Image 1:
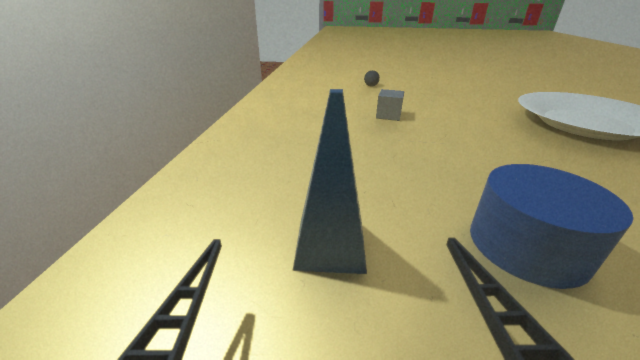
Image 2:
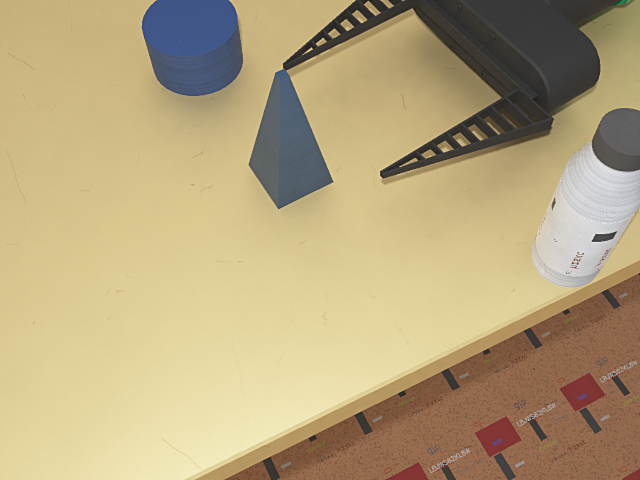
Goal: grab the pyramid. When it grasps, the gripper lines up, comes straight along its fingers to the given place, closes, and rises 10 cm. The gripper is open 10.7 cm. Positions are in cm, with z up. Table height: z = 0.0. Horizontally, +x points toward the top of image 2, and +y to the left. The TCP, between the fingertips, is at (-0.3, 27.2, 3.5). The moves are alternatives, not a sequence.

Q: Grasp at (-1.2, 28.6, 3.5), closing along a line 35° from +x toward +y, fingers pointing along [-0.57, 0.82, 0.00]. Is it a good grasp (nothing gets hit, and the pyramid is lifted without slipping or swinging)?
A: No.

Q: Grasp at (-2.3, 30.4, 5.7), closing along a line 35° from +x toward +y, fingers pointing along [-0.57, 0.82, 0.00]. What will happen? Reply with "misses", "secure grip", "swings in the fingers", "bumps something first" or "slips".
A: secure grip

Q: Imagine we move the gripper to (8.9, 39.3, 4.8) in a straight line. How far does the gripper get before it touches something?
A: About 4.5 cm

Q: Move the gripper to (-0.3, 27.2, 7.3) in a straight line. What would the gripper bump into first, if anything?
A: Nothing
